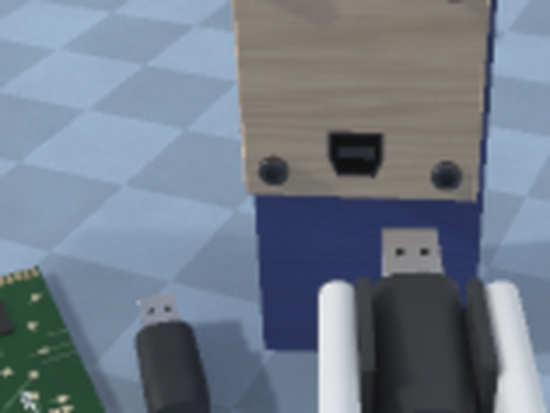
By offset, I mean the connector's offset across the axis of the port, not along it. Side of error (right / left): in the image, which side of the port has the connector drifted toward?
Right

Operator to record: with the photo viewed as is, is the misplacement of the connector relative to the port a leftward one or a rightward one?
Rightward

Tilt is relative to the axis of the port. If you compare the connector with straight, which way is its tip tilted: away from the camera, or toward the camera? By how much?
Toward the camera, 3 degrees

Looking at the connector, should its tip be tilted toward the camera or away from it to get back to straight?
away

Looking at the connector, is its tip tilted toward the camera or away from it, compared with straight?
toward

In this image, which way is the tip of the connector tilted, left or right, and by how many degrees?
Left, 6 degrees

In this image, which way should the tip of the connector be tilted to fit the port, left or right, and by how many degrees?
Right, 6 degrees
